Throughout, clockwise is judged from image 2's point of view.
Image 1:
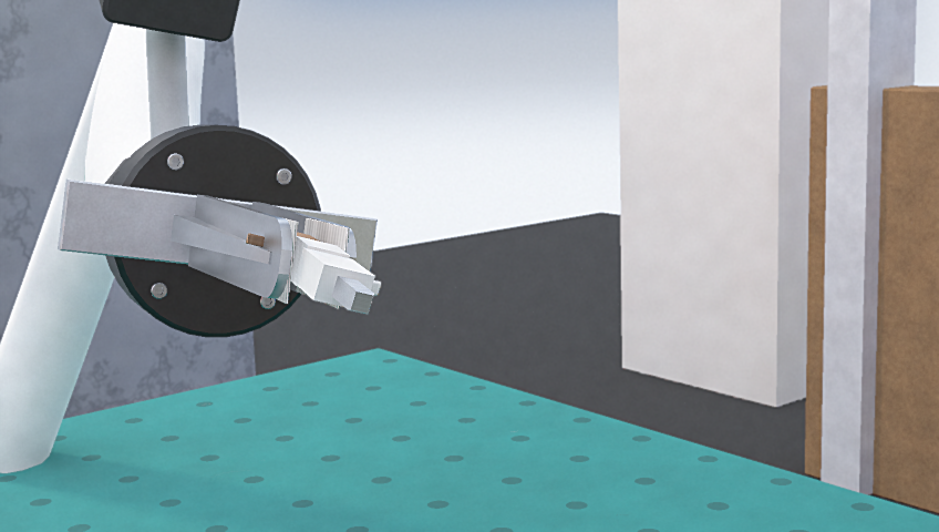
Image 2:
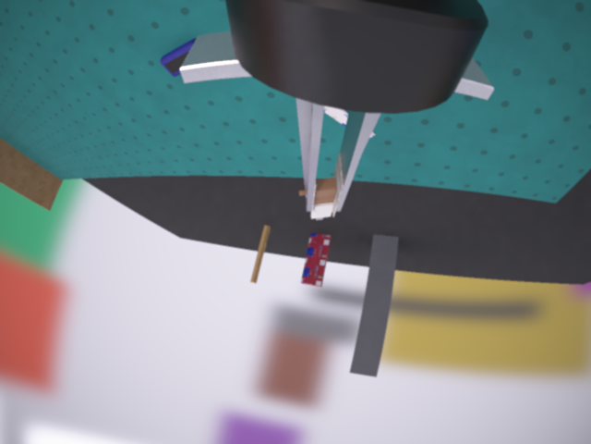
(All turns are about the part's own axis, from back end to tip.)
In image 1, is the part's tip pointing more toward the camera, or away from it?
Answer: toward
